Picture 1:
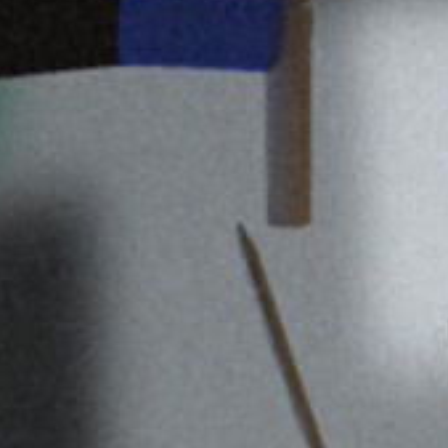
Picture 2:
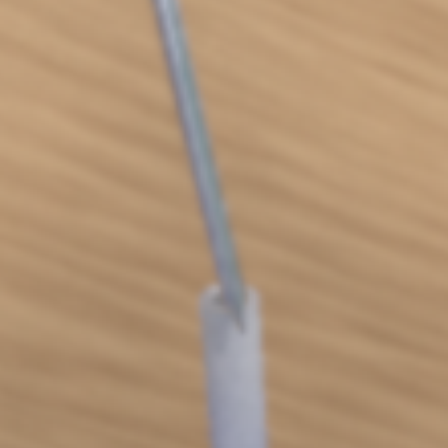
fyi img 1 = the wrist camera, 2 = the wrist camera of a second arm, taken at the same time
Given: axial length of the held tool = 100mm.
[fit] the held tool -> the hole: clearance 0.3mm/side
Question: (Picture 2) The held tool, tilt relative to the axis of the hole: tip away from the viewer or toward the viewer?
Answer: Toward

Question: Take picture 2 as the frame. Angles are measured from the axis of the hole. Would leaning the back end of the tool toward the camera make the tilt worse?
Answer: No

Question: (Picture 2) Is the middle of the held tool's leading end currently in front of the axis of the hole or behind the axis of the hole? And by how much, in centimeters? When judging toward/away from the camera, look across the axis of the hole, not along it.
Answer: In front, 0.66 cm

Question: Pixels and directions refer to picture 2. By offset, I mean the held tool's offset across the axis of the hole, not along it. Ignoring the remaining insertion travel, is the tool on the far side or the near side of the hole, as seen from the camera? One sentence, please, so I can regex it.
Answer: It is on the near side.

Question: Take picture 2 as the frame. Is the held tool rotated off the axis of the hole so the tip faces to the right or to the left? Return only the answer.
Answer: Right

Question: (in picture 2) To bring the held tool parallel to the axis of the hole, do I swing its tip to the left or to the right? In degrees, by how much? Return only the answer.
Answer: Left, 10 degrees

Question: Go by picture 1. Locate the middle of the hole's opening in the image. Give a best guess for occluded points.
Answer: (288, 222)

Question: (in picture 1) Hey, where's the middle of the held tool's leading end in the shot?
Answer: (238, 222)

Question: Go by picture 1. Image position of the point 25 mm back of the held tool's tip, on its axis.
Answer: (298, 401)

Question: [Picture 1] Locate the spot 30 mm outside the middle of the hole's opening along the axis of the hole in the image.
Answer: (295, 433)

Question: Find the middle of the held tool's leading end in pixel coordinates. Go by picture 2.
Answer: (244, 333)

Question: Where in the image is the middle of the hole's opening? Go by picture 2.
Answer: (228, 298)

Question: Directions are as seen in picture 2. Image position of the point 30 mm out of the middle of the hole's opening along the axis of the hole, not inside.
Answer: (211, 5)

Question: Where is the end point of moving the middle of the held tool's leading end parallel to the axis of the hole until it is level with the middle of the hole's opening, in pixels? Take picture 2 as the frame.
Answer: (244, 335)

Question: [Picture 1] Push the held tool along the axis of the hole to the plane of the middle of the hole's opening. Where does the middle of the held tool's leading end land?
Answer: (238, 221)

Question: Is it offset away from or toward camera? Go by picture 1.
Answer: Away

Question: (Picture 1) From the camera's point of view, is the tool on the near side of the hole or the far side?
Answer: The far side.

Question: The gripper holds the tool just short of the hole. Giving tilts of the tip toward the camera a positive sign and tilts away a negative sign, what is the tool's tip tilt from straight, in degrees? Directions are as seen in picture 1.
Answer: -12°

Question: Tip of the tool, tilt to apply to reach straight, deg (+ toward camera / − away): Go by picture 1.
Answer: 12°
